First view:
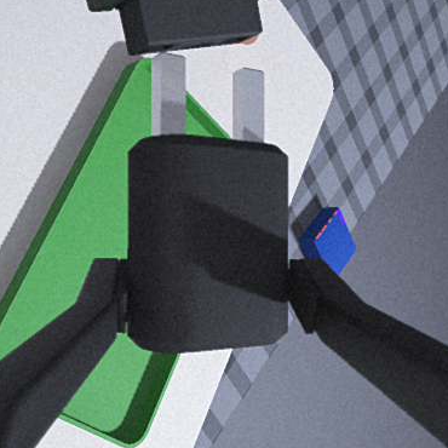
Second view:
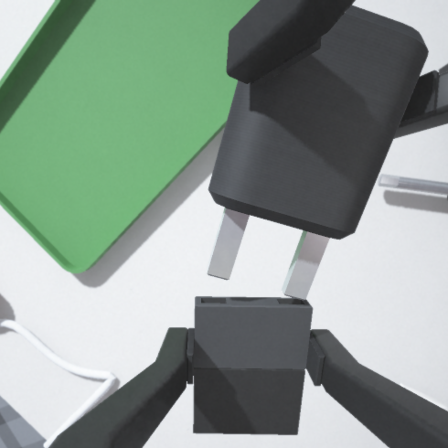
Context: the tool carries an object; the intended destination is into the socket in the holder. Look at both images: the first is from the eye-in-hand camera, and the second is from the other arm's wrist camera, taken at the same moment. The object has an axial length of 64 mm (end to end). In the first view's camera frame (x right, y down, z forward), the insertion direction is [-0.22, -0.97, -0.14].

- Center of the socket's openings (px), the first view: [198, 44]
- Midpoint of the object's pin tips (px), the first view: [210, 63]
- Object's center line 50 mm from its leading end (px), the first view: [209, 283]
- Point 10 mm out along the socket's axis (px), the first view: [207, 87]
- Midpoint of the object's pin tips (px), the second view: [255, 286]
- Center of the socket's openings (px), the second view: [252, 301]
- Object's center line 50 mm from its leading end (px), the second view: [323, 87]
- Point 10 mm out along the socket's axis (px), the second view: [254, 266]
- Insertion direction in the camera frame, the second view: [-0.01, 0.93, 0.37]
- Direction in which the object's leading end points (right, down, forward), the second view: [-0.27, 0.89, 0.36]
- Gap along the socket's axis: 5.2 mm
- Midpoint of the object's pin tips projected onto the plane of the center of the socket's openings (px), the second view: [254, 304]
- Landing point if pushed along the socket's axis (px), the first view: [205, 39]
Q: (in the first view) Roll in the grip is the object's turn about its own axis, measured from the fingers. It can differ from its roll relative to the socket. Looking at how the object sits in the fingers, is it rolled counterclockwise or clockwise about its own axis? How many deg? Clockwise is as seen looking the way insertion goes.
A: Clockwise, 28 degrees
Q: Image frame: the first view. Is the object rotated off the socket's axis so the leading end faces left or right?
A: Right
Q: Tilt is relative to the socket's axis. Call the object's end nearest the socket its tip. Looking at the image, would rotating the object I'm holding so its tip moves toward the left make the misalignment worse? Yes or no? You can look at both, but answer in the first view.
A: No
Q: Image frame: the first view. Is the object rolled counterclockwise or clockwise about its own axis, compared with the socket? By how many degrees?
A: Counterclockwise, 2 degrees
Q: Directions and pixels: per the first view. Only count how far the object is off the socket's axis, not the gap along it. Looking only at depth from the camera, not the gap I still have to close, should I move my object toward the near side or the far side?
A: Toward the far side.
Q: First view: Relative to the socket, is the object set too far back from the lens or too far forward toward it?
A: Too far forward toward the lens, 2.5 mm.
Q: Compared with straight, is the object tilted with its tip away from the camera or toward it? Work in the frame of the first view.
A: It's tilted with its tip away from the camera.
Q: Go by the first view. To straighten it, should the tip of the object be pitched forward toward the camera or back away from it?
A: The tip should be pitched forward toward the camera.
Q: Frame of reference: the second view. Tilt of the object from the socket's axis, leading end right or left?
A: Left
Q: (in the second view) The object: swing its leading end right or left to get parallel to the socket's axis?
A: Right
